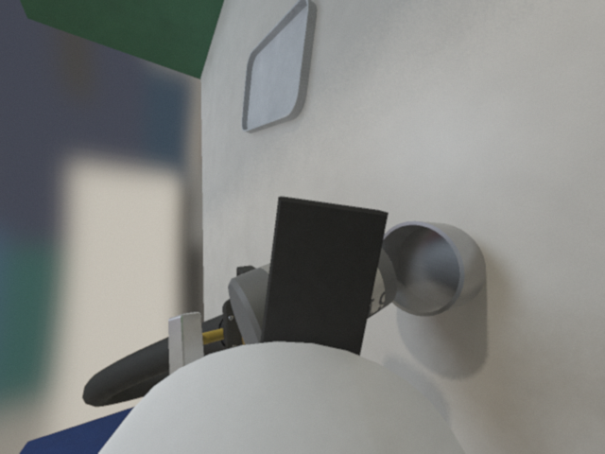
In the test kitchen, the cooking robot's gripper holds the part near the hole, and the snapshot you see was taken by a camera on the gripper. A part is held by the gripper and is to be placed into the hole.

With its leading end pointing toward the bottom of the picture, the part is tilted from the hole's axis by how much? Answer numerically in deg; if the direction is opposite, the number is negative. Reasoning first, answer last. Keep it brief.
Leading end at (365, 267)
50 mm back along its center line: (295, 303)
If it were straight, that would be at (296, 275)
The difference has a component of 29.2 px toward the bottom of the picture
At about 2.06 px/mm, that's 29.2 / 2.06 = 14.2 mm
Its tail end leans asin(14.2 / 50) = 16° that way, so its leading end points toward the top of the picture
So: -16

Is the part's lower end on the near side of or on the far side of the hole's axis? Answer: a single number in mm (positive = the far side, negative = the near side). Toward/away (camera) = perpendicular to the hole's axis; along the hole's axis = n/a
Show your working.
Leading end at (365, 267), hole at (411, 267)
Gap along the axis ≈ 25.2 mm
Pushed straight in, it lands at (390, 265)
Its miss has a component of 20.4 px to the far side
Scale that way ≈ 1.38 px/mm
Offset = 20.4 / 1.38 = 14.8 mm
So: 14.8

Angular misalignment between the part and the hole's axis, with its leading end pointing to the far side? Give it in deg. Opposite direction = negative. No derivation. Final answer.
-9
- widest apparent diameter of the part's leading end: 76 px
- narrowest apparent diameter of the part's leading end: 45 px
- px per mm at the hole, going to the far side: 1.5
